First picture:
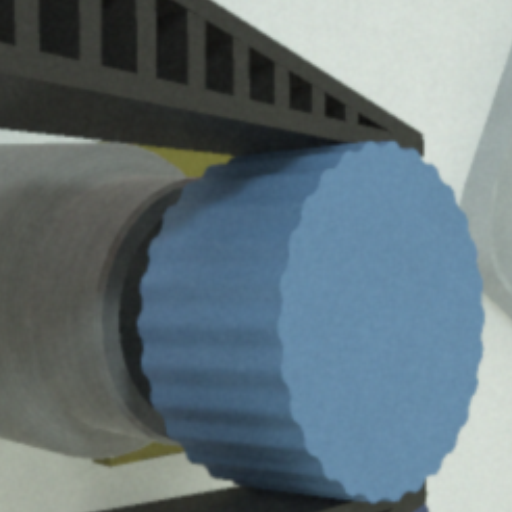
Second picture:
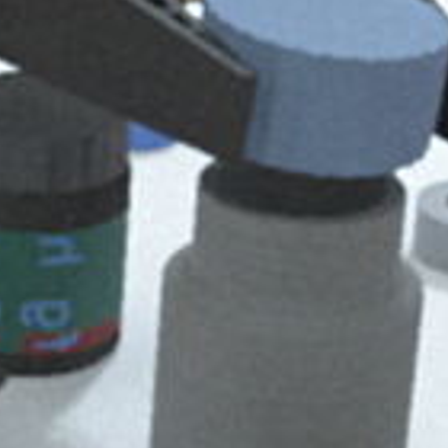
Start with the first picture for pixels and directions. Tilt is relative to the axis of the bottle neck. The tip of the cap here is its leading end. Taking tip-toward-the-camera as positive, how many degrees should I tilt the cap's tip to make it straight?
-1.7 degrees

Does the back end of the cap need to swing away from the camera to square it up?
No

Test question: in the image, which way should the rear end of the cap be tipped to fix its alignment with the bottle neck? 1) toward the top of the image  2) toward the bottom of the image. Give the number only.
2

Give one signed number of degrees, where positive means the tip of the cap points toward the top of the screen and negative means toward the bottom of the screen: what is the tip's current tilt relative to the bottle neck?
-4.8

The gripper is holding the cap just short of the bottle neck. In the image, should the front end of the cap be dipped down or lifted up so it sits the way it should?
up
